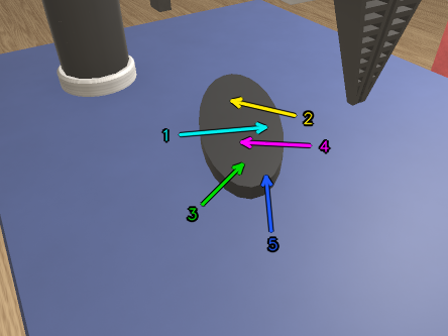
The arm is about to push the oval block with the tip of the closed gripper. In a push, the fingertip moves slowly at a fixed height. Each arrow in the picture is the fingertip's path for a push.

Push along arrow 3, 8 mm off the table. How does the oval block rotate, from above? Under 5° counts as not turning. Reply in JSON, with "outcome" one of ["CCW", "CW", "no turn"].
{"outcome": "CCW"}
